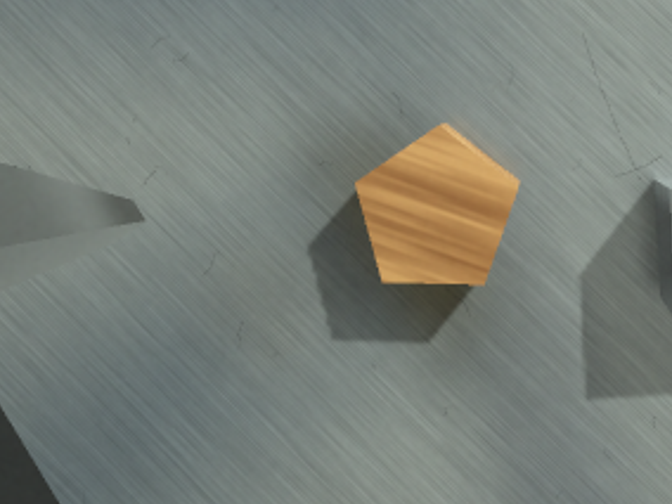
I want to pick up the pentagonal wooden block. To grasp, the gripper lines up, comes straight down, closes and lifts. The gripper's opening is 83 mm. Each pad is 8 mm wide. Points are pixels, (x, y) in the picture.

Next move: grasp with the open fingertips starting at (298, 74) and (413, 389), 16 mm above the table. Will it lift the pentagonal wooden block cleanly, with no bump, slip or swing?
No
